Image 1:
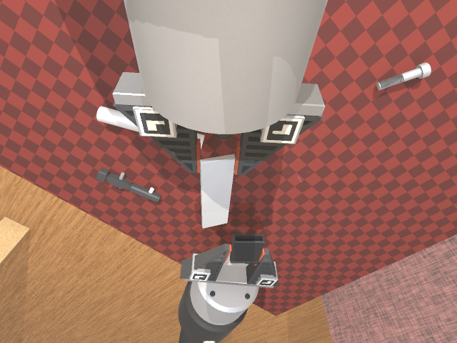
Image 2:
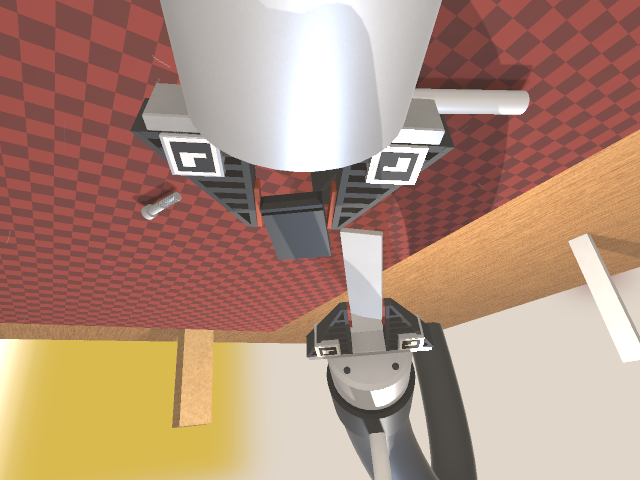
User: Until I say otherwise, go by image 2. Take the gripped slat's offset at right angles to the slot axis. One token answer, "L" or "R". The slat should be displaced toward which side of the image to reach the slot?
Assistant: L
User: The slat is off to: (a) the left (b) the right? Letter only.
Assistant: b
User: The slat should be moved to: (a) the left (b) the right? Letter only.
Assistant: a
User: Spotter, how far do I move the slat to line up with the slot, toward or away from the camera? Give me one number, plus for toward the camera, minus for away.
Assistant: +8.4 mm
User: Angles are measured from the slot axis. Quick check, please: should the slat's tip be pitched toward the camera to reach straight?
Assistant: Yes
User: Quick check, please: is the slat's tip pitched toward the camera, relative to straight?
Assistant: No
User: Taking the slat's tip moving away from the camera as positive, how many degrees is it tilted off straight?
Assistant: 6°
